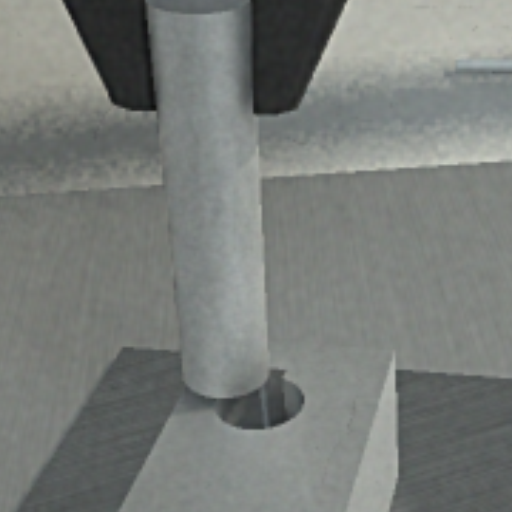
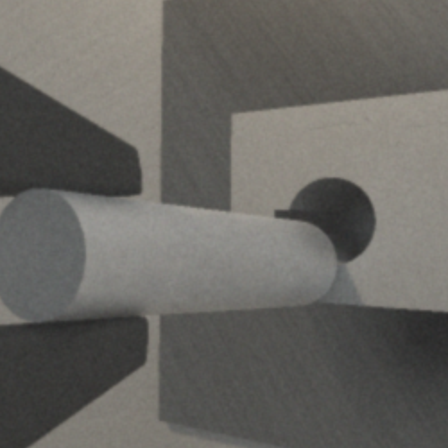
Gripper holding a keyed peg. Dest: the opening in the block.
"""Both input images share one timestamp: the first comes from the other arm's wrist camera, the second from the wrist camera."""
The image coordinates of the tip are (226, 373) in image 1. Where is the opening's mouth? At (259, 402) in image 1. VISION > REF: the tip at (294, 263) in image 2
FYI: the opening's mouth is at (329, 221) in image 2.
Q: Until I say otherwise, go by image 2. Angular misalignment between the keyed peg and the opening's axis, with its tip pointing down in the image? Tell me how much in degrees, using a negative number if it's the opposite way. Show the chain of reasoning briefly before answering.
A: Tip at (294, 263)
50 mm back along its center line: (101, 257)
If it were straight, that would be at (104, 276)
The difference has a component of 19.0 px up in the image
At about 8.81 px/mm, that's 19.0 / 8.81 = 2.2 mm
Its tail end leans asin(2.2 / 50) = 3° that way, so its tip points down in the image
Answer: +3
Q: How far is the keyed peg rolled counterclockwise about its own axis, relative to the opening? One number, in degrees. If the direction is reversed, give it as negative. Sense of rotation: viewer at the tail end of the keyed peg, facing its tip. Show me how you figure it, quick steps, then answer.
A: Across its tip, its midline runs from (293, 221) to (295, 305)
Matched to the opening, that would run from (295, 221) to (293, 305)
So it's rolled about 3° counterclockwise
Answer: +3
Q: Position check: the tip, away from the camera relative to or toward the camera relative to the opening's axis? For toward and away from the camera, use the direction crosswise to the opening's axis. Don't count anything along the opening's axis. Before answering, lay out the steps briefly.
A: Image 2: tip at (294, 263), opening at (329, 221)
Image 1: tip at (226, 373), opening at (259, 402)
Let g be the gap along the axis, d the offset away from image 2's camera, and s the offset downward in image 2
s ≈ 6.6 mm
In image 2 it looks 5.1 mm out along the axis: 0.37 g + 0.93 d - 0.07 s = 5.1
In image 1 it looks 5.3 mm out along the axis: 0.81 g + 0.57 d + 0.17 s = 5.3
Solving: g = 1.3 mm, d = 5.5 mm
Answer: away
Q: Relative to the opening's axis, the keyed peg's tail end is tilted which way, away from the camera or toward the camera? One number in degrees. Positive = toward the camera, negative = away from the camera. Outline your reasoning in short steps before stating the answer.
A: If it were straight, the keyed peg would be seen about 24° from end-on
It's seen about 25° from end-on
Its tail end leans 25 - 24 = 1° away from the camera, so its tip points toward the camera
Answer: -1
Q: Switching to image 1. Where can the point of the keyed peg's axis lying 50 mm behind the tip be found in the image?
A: (204, 76)
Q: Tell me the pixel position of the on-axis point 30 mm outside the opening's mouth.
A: (241, 235)
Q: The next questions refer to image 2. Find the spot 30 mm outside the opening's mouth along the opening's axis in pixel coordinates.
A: (238, 218)
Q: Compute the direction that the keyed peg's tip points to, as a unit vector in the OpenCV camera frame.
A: [0.69, 0.04, 0.72]
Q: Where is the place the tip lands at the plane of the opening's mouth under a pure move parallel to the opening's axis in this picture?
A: (298, 263)
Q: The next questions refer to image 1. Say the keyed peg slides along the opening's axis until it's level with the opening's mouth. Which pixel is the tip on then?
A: (227, 380)
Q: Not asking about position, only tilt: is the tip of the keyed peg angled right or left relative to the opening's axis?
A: left
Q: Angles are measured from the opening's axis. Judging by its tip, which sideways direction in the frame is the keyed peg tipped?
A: Left
